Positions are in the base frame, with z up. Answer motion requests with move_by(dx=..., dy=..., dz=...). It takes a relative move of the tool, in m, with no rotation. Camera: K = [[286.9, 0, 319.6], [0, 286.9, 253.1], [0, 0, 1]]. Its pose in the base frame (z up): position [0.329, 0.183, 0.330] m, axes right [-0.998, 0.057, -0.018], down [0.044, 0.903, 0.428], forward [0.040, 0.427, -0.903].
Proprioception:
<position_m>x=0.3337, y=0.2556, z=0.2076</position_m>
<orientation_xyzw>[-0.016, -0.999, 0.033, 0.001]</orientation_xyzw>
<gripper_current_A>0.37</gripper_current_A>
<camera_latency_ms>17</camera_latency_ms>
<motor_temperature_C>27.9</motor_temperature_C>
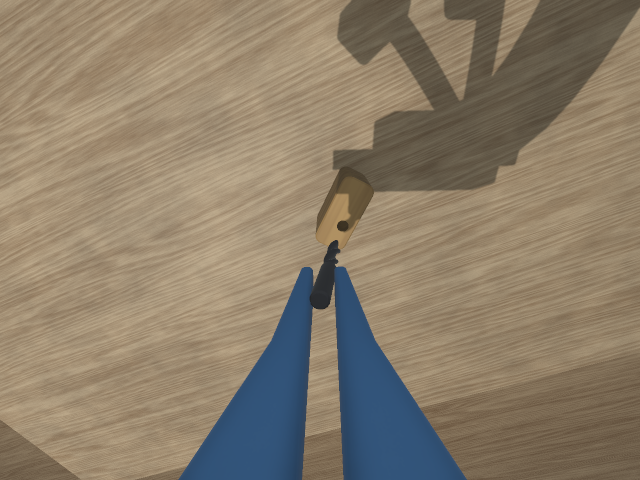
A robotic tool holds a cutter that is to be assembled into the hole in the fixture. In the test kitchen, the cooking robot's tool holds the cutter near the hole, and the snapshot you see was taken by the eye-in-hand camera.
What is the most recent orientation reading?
[-0.016, -0.999, 0.033, 0.001]
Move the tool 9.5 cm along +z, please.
move_by(dx=0.0000, dy=0.0000, dz=0.0950)
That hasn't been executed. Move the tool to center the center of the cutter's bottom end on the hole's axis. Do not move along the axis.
move_by(dx=-0.0064, dy=-0.0053, dz=0.0000)
